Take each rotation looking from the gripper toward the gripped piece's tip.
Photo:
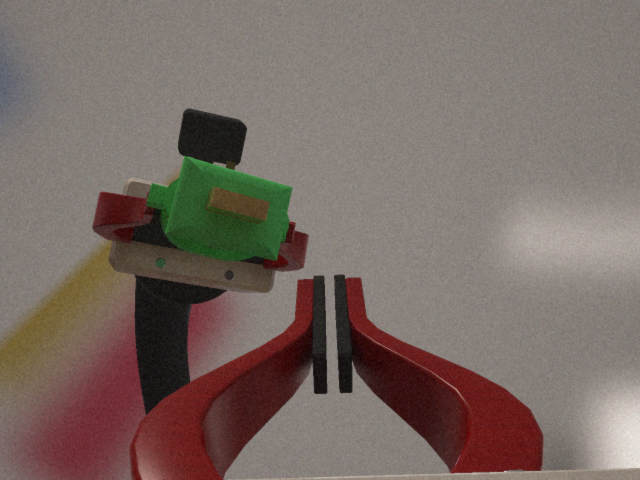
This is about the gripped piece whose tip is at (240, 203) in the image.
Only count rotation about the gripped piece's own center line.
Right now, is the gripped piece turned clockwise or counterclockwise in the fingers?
Counterclockwise
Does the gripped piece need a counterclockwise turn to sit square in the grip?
No
